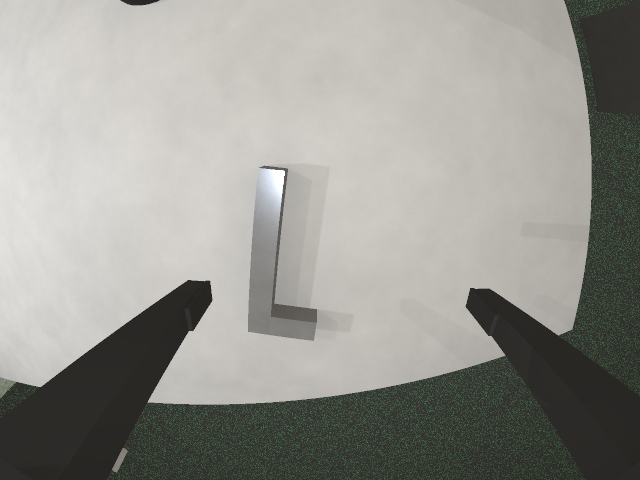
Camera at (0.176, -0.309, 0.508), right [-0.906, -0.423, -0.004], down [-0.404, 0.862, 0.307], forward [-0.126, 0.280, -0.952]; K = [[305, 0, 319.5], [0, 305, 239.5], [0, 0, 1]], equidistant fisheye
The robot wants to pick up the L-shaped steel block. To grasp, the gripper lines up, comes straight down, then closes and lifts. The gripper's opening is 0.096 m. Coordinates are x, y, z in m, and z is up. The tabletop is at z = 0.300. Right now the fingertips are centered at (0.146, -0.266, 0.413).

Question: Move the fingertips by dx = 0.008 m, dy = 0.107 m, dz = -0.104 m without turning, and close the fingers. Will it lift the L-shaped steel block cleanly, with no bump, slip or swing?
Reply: No.

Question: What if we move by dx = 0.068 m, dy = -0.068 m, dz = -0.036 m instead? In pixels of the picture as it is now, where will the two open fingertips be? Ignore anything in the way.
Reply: (164, 68) and (376, 62)

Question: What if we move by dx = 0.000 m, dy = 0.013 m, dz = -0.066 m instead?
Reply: (242, 256) and (408, 262)

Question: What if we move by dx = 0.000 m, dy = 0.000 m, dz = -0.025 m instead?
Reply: (229, 264) and (445, 271)

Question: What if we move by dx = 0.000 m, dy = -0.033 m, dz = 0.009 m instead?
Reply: (233, 214) and (525, 228)
